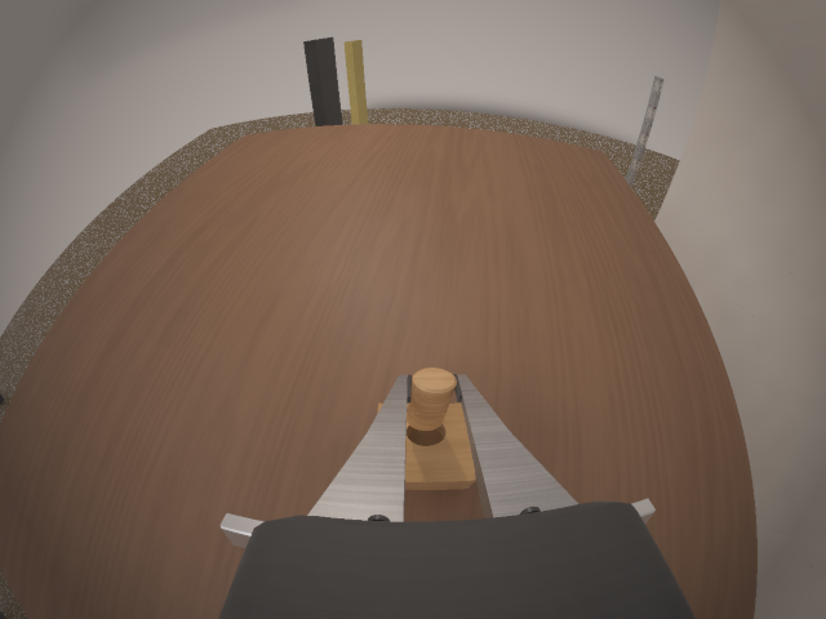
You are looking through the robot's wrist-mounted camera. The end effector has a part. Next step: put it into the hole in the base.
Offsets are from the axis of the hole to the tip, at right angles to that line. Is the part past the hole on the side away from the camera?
Yes

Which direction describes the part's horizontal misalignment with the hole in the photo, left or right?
Left

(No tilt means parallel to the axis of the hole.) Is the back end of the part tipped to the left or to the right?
right

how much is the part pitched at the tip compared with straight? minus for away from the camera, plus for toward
+10°
